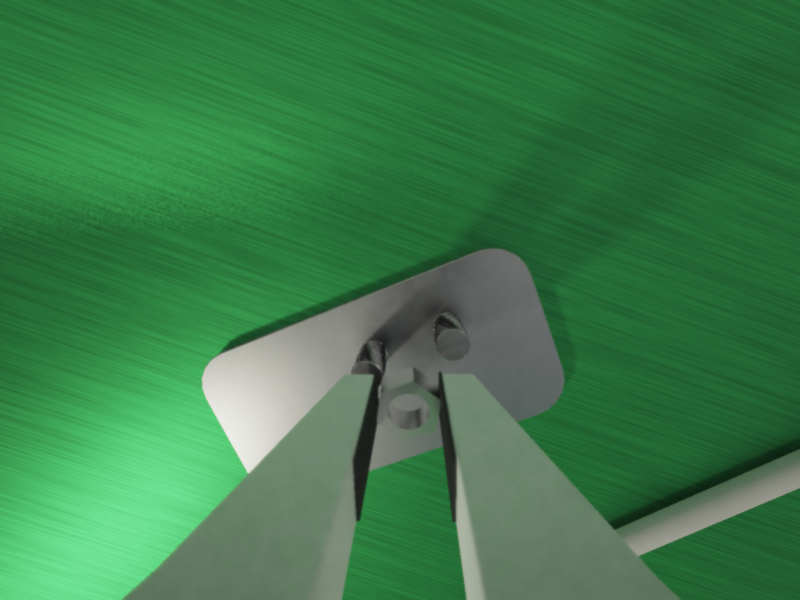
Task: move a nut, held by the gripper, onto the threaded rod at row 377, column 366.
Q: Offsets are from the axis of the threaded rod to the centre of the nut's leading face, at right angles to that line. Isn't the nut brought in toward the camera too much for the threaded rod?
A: No
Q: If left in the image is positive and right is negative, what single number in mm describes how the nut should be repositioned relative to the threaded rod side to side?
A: +10.2 mm
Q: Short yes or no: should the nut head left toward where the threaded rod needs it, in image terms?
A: Yes
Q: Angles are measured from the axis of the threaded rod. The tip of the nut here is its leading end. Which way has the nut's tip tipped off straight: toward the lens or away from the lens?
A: Toward the lens, by 4.0°.
